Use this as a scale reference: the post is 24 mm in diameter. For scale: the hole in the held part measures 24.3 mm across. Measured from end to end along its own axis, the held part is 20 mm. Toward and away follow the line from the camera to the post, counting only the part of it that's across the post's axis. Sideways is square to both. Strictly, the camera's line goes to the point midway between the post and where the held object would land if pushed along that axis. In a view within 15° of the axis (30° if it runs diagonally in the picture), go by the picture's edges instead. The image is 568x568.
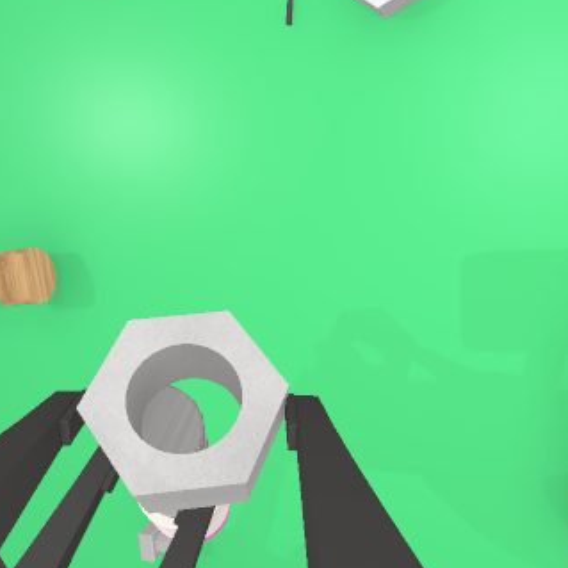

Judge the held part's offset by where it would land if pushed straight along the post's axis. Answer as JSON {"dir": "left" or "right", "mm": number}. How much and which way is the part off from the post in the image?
{"dir": "right", "mm": 8.6}
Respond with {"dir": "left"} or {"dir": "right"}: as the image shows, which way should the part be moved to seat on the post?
{"dir": "left"}
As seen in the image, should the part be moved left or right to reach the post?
Left
